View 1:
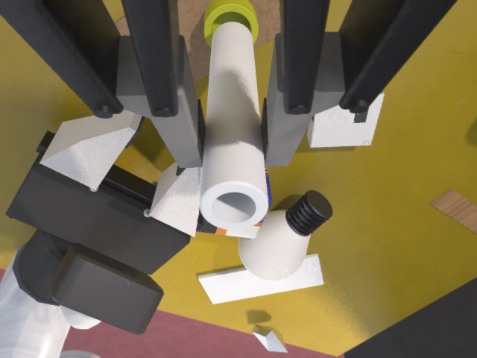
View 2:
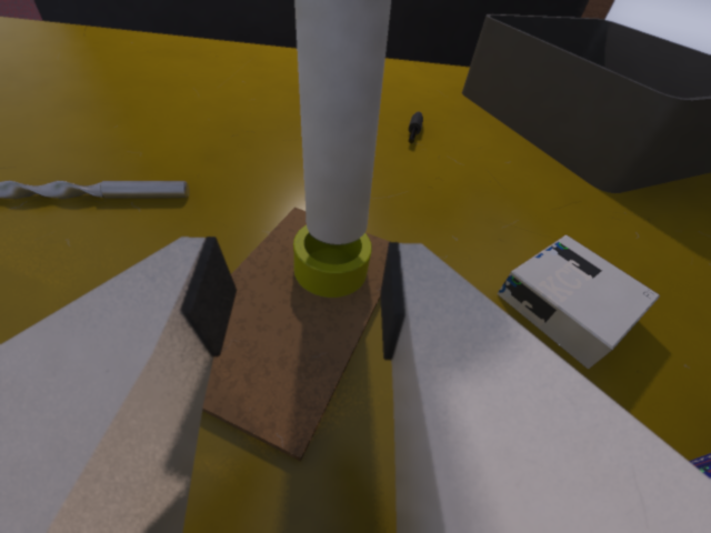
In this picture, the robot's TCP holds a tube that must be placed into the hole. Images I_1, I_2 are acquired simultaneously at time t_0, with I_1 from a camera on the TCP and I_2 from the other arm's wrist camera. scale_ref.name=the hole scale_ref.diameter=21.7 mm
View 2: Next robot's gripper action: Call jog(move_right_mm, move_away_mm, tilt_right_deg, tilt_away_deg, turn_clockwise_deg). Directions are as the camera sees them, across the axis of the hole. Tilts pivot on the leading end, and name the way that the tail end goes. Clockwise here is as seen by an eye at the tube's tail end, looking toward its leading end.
jog(-0.7, 0.6, 3, -1, 0)
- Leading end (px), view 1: [232, 42]
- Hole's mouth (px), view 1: [231, 31]
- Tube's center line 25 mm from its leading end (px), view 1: [232, 64]
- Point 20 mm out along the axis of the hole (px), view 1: [232, 49]
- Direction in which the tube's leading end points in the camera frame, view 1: [-0.01, -0.66, 0.75]
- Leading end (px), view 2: [337, 223]
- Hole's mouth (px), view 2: [333, 243]
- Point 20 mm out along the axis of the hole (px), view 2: [337, 199]
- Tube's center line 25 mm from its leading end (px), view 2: [338, 158]
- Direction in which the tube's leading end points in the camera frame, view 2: [-0.06, 0.70, 0.71]
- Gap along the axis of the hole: 10.1 mm
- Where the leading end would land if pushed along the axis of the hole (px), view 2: [334, 244]
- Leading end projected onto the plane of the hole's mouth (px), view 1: [231, 33]

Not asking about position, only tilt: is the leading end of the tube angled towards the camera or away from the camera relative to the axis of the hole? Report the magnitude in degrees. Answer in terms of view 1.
3° away

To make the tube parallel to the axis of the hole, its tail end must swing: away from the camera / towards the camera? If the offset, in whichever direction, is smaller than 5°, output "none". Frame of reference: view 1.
none
